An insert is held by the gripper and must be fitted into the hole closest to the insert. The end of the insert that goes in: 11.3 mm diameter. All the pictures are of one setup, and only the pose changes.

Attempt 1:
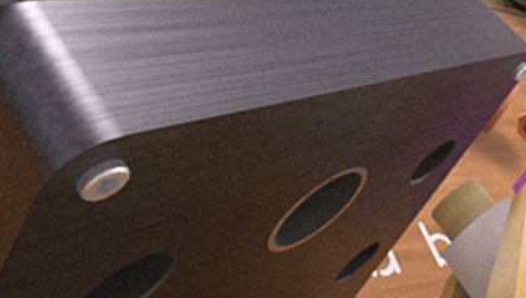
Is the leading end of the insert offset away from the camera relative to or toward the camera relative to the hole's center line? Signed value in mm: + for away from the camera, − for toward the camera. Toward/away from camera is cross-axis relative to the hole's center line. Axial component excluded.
-2.4
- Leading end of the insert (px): [453, 196]
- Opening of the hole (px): [433, 161]
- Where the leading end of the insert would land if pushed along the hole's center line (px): [425, 164]
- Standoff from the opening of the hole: 8.6 mm

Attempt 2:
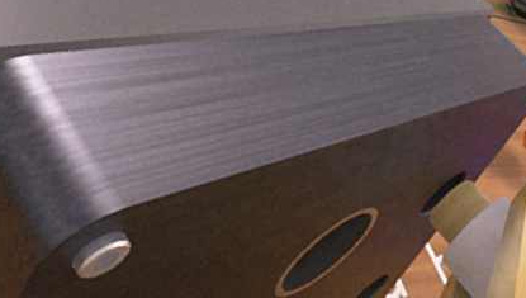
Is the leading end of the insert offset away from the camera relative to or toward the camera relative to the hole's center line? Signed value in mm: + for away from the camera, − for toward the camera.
0.0
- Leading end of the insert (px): [449, 200]
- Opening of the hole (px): [444, 193]
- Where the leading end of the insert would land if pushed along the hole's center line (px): [444, 193]
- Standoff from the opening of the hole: 1.7 mm

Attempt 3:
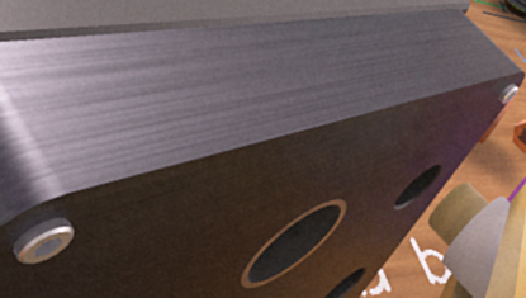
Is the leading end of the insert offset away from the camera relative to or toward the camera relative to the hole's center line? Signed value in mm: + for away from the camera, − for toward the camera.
0.8
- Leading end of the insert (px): [448, 202]
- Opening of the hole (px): [418, 186]
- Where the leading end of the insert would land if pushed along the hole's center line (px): [427, 179]
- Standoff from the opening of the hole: 6.4 mm

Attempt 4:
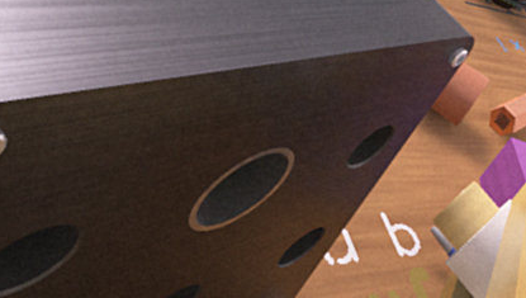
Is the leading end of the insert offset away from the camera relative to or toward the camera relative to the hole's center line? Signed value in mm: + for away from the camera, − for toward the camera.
-3.3
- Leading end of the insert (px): [453, 200]
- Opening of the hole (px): [371, 146]
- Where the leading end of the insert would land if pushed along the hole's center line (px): [387, 125]
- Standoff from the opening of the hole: 21.1 mm

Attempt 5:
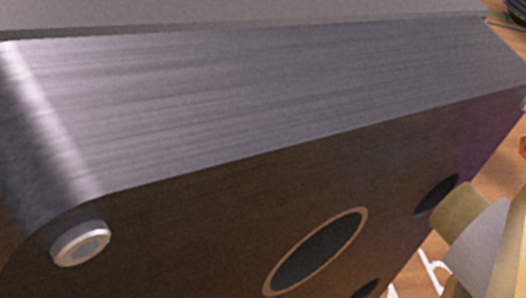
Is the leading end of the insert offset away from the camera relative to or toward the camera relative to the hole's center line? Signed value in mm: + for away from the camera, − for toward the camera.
1.3
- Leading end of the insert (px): [449, 201]
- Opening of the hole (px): [436, 195]
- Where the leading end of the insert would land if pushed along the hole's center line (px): [441, 193]
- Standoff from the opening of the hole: 2.3 mm

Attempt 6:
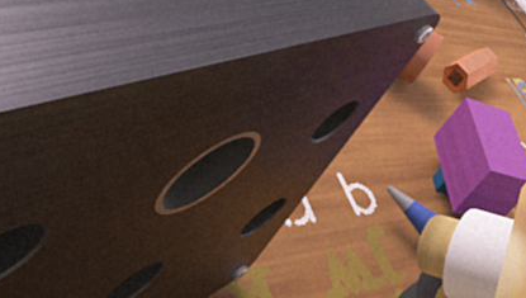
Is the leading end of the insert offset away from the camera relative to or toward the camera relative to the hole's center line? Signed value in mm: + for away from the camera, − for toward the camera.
2.4
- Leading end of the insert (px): [429, 242]
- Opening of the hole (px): [335, 121]
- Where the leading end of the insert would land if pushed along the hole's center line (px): [331, 129]
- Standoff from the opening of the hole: 31.6 mm

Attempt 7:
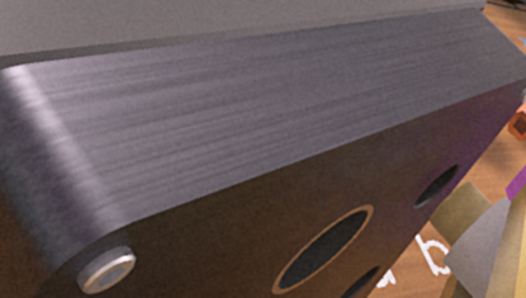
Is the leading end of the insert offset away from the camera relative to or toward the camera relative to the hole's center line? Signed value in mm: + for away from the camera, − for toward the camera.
0.0
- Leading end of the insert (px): [449, 201]
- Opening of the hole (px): [437, 186]
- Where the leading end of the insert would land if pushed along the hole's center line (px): [437, 186]
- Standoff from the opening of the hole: 3.9 mm

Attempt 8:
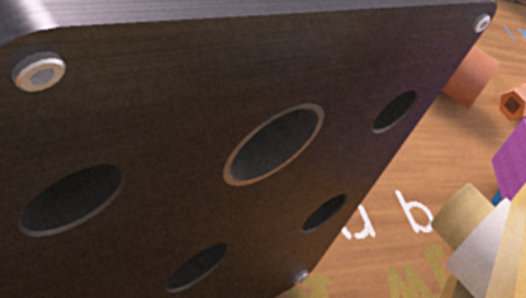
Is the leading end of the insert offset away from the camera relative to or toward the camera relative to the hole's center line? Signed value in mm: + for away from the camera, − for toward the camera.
-0.7
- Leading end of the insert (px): [449, 203]
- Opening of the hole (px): [395, 111]
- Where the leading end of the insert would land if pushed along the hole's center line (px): [380, 123]
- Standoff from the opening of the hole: 22.6 mm
